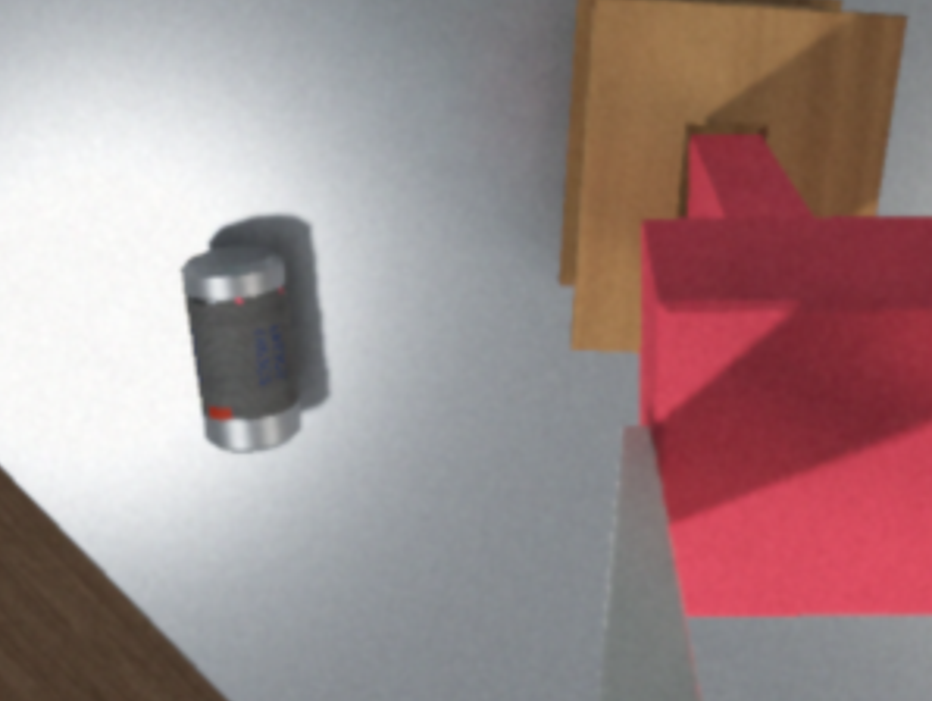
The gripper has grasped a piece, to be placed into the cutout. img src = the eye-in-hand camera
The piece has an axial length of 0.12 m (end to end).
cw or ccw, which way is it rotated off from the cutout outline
ccw
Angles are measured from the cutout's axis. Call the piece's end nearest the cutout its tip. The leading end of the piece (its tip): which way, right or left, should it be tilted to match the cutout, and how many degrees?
Left, 3°
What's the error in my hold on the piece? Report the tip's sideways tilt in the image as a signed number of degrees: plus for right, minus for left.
3°
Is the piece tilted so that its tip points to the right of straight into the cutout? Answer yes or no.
yes
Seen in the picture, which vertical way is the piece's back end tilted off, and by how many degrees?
Down, 2°
